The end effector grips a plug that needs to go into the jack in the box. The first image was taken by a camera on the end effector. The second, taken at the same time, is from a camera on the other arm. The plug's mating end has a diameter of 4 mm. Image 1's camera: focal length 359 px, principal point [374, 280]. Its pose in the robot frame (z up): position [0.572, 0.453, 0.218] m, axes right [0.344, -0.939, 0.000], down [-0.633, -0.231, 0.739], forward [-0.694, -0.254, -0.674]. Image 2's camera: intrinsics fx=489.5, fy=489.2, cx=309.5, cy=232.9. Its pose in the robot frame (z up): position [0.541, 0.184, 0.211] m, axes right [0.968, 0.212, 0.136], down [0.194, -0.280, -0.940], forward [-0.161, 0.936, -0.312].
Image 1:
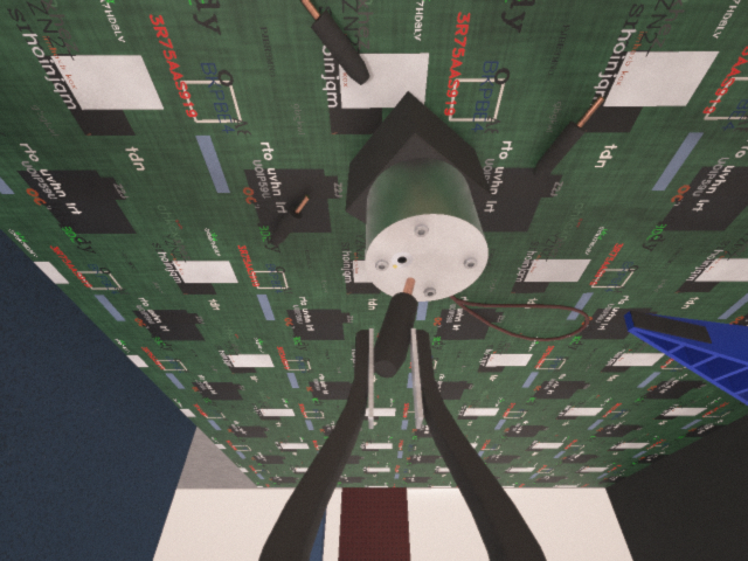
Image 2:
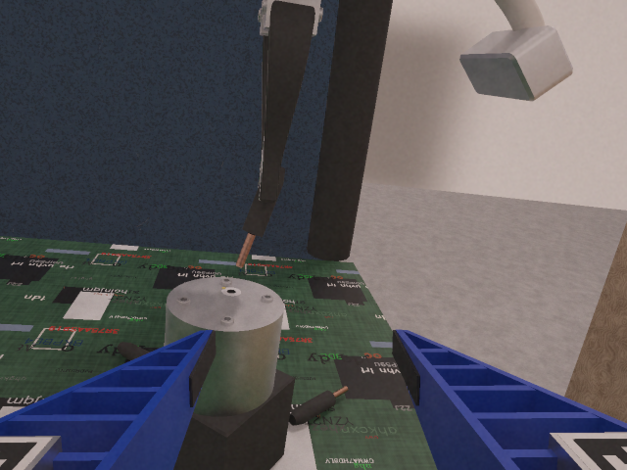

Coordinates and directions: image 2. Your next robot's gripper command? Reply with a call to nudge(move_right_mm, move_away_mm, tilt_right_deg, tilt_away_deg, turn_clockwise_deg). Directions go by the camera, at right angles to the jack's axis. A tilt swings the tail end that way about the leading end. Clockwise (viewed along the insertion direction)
nudge(-2.6, 2.7, -16, -14, 0)
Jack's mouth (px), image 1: [402, 259]
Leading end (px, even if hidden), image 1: [410, 280]
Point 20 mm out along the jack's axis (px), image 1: [404, 293]
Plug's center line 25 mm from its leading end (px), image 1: [401, 314]
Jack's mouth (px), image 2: [231, 291]
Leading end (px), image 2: [239, 266]
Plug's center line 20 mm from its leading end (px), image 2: [253, 229]
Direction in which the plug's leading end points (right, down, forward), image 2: [-0.37, 0.93, 0.03]
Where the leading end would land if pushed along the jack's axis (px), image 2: [236, 294]
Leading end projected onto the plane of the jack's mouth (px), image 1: [408, 256]
